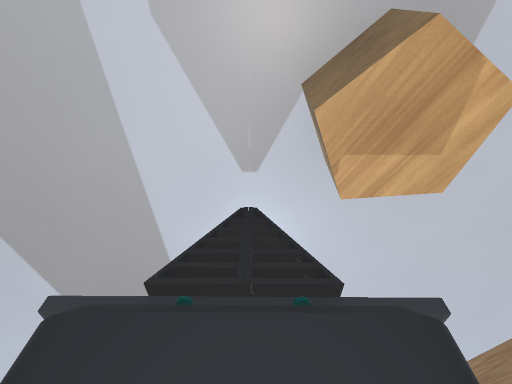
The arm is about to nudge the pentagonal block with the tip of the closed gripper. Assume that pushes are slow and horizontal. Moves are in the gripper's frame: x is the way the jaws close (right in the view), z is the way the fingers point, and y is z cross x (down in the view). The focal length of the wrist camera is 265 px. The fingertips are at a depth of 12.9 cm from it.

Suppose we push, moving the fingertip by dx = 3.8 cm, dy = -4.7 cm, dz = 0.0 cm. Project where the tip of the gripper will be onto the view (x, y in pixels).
[346, 125]

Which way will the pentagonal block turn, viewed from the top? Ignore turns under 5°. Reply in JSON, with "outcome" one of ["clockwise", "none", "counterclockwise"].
{"outcome": "clockwise"}
